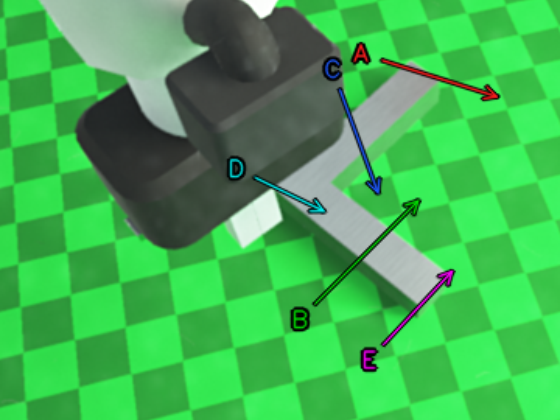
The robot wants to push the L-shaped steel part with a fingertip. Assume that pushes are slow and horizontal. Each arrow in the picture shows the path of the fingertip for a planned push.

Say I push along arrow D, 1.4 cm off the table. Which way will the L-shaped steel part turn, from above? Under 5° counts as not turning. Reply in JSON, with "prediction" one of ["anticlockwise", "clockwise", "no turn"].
{"prediction": "anticlockwise"}
